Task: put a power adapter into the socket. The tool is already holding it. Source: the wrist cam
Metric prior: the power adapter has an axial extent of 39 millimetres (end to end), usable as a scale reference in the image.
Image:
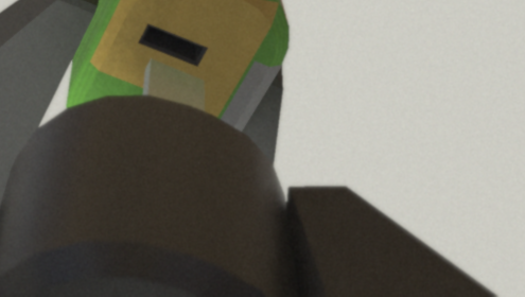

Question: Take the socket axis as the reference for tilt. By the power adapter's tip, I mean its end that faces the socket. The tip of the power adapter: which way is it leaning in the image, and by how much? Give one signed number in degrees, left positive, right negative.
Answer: -2.5°

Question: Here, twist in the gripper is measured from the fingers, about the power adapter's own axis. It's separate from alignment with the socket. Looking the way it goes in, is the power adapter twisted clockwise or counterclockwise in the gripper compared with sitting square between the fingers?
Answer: It's twisted clockwise in the gripper.
